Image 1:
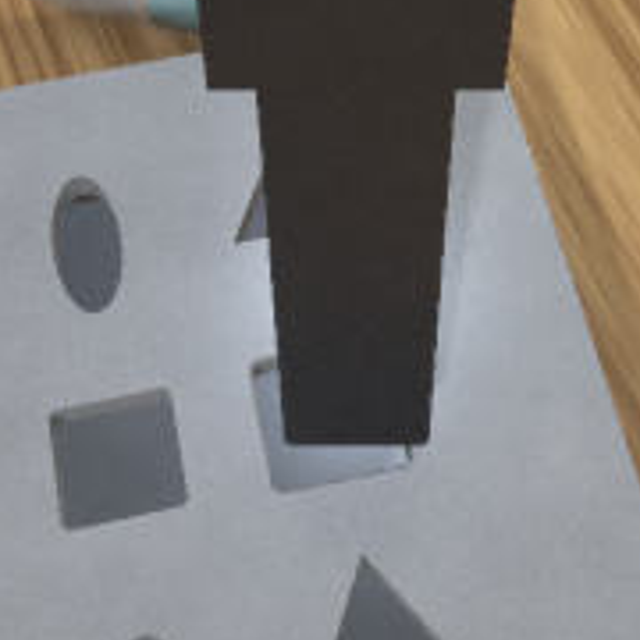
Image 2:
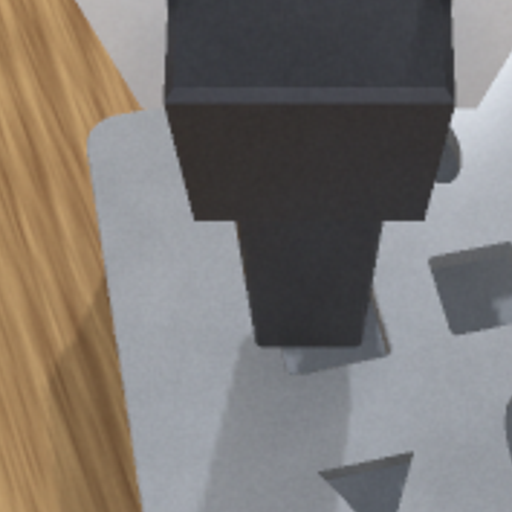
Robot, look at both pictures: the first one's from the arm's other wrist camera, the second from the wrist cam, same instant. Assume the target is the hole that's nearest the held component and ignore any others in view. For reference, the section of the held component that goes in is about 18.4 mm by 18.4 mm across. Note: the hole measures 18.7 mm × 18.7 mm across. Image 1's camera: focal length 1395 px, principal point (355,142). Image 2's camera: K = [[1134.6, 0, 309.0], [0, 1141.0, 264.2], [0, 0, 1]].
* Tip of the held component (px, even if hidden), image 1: (356,386)
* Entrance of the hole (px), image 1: (330,411)
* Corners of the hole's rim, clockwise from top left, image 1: (249,362), (381,334), (413,462), (275,493)
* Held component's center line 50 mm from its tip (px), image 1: (356,132)
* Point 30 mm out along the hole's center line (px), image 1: (325,325)
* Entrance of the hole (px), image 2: (328,318)
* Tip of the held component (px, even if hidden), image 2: (308,297)
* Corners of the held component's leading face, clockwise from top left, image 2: (262,252), (355,252), (356,342), (261,342)
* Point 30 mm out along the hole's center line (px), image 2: (331,230)
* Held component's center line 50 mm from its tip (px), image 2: (309,183)
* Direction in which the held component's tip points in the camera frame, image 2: [0.00, 0.32, 0.95]
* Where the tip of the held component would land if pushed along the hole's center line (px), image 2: (308,320)
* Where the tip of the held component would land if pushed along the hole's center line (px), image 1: (356,409)

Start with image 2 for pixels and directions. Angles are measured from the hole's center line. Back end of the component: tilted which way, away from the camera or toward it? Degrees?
Toward the camera, 11°

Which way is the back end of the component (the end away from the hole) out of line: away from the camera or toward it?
Toward it

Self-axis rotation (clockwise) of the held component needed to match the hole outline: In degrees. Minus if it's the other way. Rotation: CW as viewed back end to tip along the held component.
-13

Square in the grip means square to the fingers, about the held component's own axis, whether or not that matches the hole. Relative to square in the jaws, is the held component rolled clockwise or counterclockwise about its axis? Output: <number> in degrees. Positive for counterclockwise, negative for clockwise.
0

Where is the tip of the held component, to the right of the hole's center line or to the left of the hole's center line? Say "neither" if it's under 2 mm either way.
Left

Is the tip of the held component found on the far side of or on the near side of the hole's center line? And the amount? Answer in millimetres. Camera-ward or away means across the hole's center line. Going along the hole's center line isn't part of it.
Near side, 0.4 mm
